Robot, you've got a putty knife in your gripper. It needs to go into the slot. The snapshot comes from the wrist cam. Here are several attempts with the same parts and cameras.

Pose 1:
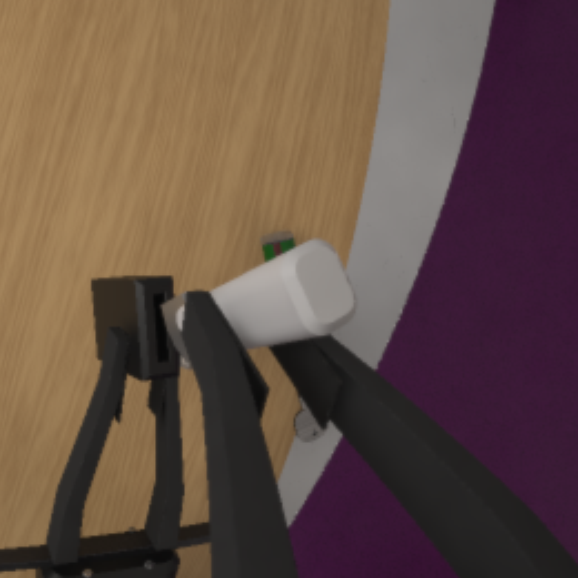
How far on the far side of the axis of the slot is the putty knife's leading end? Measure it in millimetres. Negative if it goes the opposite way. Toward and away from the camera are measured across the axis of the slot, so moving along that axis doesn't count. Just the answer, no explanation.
-2.3
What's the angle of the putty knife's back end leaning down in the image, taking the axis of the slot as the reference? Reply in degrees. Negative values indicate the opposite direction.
-9

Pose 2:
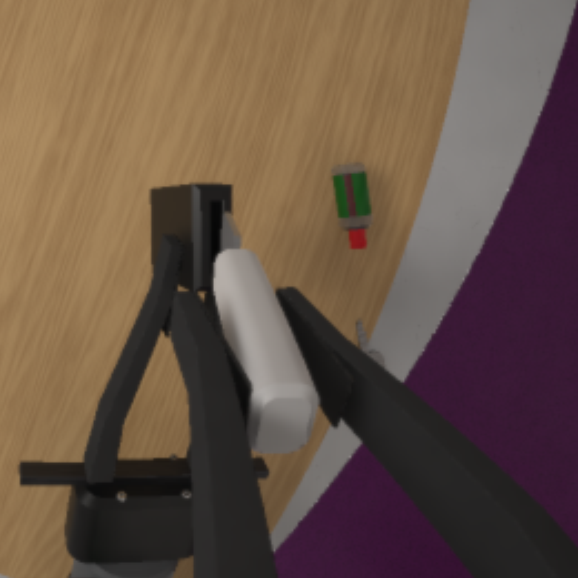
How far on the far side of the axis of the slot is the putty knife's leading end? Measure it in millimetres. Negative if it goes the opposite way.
0.0
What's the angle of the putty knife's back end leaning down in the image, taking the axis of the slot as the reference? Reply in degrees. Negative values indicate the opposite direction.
18

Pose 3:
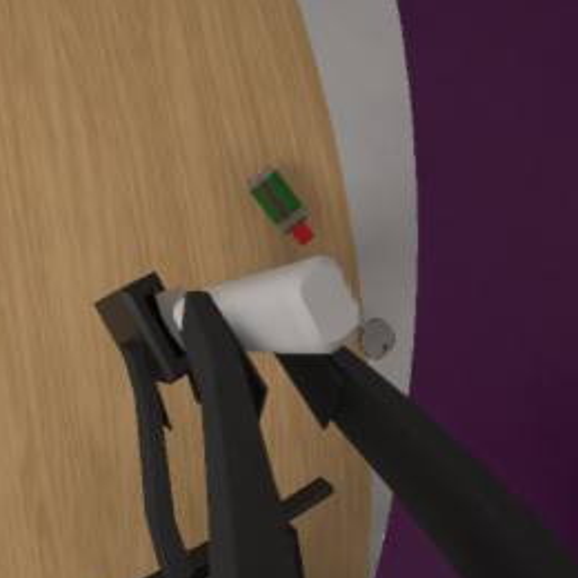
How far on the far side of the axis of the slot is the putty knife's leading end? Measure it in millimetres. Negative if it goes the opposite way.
-1.0
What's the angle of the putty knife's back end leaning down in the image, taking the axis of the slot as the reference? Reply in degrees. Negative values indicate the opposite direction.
0

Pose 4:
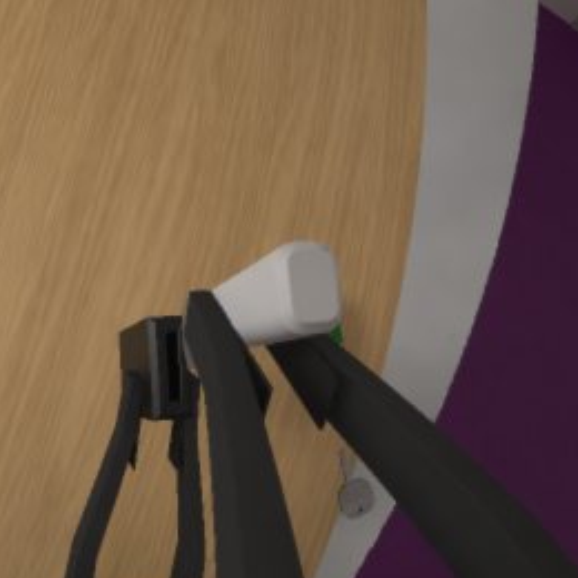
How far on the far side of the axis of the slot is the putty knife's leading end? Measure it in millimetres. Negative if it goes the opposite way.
2.4
